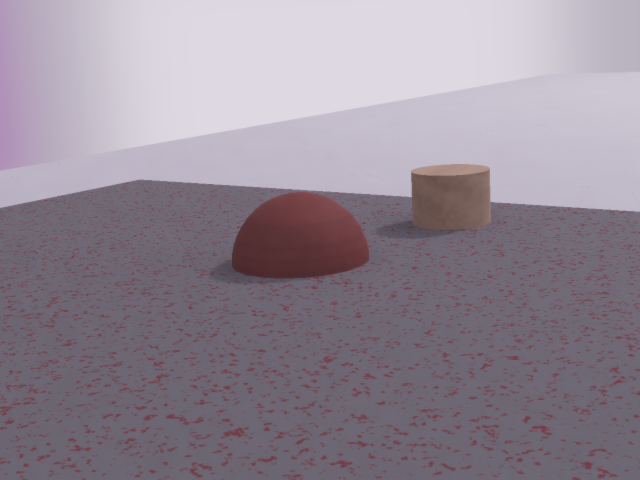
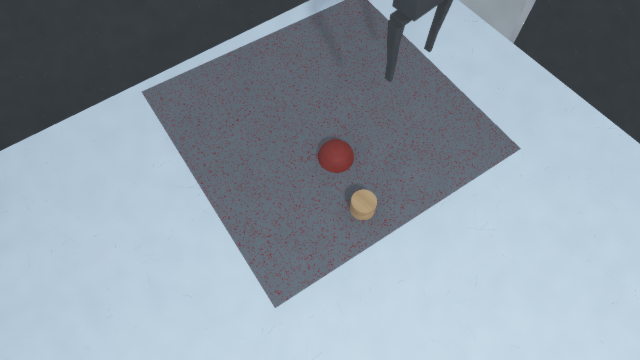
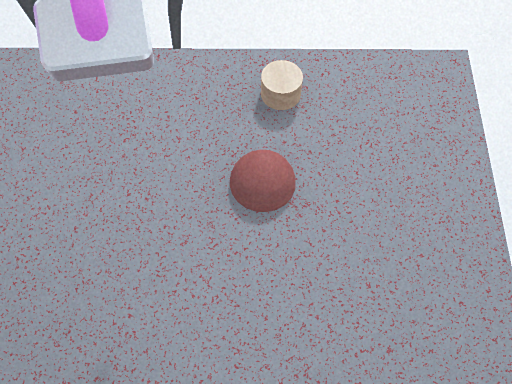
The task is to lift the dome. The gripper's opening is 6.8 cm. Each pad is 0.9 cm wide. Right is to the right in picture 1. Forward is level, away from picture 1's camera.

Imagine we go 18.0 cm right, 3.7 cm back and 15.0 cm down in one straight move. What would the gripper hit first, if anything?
The wooden cylinder
